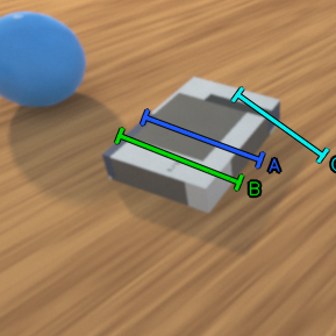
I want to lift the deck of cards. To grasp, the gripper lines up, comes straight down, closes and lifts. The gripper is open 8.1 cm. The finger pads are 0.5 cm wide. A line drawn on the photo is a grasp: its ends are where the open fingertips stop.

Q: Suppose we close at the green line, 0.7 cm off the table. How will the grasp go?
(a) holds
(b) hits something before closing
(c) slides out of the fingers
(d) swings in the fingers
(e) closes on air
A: a
